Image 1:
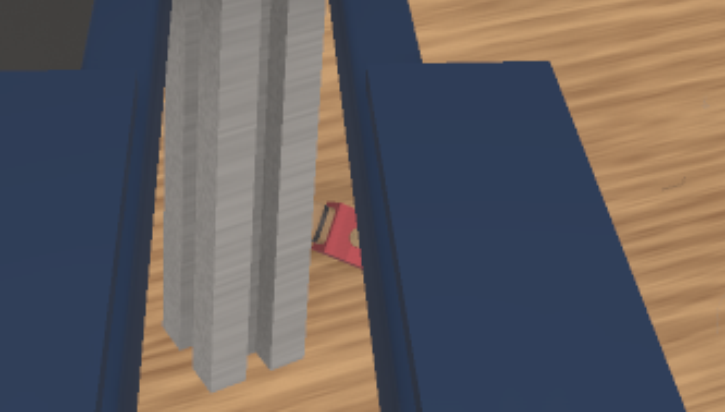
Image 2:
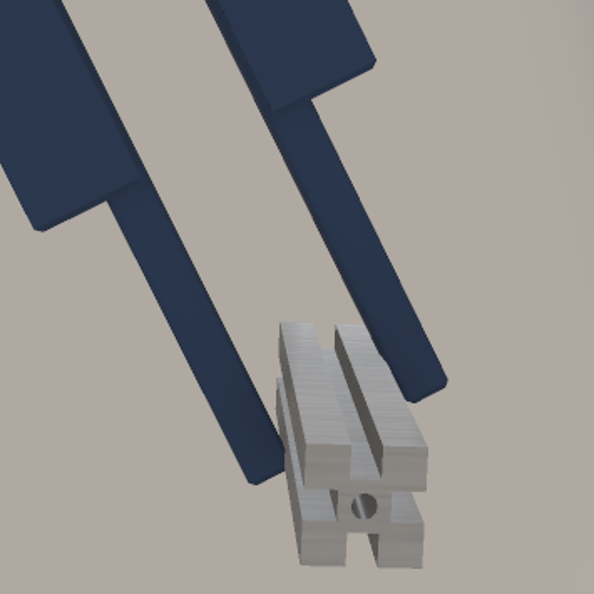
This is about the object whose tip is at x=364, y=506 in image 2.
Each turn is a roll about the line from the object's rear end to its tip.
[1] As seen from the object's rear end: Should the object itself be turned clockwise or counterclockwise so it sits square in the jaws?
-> clockwise
